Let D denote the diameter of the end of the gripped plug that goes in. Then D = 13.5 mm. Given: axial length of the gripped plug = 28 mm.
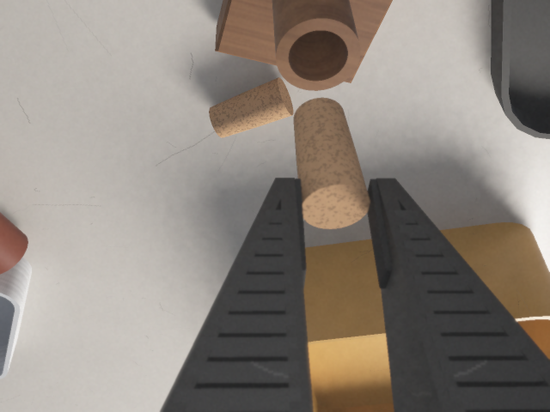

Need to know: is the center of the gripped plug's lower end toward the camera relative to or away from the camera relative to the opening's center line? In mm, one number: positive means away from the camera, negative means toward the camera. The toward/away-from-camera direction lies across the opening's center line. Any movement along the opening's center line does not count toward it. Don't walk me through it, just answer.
8.5
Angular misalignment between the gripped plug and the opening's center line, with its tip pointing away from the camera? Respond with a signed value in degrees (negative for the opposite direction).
-1
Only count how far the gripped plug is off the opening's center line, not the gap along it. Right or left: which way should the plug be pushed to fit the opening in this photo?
It should be pushed to the right.
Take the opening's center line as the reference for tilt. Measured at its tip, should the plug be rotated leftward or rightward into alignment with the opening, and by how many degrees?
Rightward, 2°
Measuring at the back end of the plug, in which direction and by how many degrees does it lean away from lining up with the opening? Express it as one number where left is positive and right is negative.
-2°
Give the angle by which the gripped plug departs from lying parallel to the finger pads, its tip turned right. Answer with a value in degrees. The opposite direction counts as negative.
-3
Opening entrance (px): (318, 56)
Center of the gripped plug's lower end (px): (318, 117)
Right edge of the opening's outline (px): (347, 51)
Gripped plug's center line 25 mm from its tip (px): (333, 196)
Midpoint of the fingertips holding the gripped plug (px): (333, 189)
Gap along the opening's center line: 12.1 mm
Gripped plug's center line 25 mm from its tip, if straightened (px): (329, 196)
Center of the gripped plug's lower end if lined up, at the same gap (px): (322, 88)
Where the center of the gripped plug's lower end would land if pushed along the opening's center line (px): (314, 86)
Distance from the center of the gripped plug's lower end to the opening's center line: 8.7 mm
